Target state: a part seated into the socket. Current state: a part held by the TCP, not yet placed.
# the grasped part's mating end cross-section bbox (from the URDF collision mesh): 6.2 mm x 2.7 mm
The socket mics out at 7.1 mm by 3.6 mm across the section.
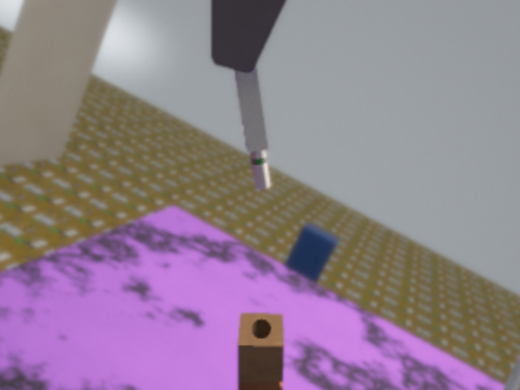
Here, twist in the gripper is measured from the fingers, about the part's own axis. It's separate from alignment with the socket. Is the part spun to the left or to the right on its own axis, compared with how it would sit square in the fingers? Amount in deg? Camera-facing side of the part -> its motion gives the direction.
Right, 5 degrees

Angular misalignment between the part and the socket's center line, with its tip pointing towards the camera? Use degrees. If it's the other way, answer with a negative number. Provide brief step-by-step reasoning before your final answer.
If it were straight, the part would be seen about 73° from end-on
It's seen about 84° from end-on
Its rear end leans 84 - 73 = 11° further from the camera, so its tip points nearer to the camera
=> 11

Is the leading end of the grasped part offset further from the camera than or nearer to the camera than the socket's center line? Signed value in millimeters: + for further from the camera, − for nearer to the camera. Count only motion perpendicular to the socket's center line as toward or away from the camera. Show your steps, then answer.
Tip at (262, 187), socket at (261, 328)
Gap along the axis ≈ 26.1 mm
Pushed straight in, it lands at (260, 319)
Its miss has a component of 8.7 px further from the camera
Scale that way ≈ 2.71 px/mm
Offset = 8.7 / 2.71 = 3.2 mm
=> 3.2

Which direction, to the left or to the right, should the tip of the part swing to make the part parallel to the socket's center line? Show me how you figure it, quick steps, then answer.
Tip at (262, 187)
10 mm back along its center line: (254, 130)
If it were straight, that would be at (263, 130)
The difference has a component of 9.8 px to the left
At about 5.91 px/mm, that's 9.8 / 5.91 = 1.7 mm
Its rear end leans asin(1.7 / 10) = 10° that way, so its tip points to the right
=> Left
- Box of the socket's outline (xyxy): [251, 319, 270, 338]
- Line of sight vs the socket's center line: 60 degrees
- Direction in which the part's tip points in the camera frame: [0.15, 0.97, 0.18]
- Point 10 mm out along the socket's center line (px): (262, 279)
